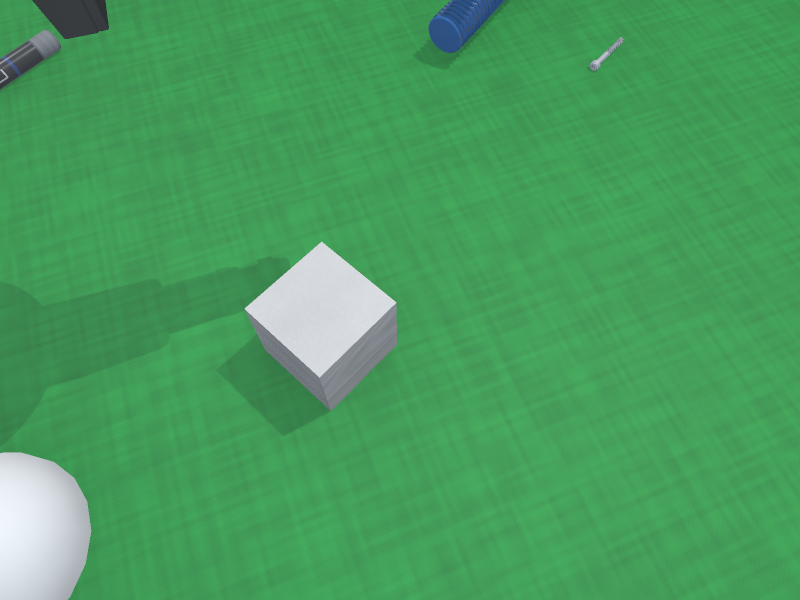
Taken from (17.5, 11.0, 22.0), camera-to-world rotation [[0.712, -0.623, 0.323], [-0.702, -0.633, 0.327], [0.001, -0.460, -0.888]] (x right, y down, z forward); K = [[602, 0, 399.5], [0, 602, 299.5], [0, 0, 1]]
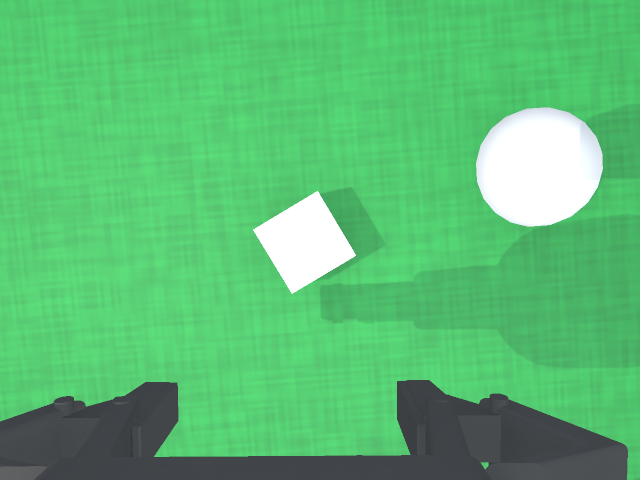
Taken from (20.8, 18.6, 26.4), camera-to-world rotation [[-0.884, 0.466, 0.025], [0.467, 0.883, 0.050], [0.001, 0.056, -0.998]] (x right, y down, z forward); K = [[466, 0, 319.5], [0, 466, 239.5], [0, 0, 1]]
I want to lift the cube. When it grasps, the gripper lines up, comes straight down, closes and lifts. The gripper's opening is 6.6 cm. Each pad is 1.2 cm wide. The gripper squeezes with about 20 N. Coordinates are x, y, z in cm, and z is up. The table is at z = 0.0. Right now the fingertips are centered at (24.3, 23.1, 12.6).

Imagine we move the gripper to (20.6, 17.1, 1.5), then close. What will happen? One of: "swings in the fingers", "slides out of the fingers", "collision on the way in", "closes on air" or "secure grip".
slides out of the fingers

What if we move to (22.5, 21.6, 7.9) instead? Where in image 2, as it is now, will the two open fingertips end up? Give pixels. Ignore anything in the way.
(234, 300) and (399, 299)

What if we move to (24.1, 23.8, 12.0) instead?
(200, 408) and (409, 407)

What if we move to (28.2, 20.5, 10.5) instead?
(61, 360) and (252, 359)

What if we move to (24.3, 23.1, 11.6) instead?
(187, 389) and (391, 387)

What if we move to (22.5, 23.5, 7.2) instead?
(259, 337) and (417, 335)
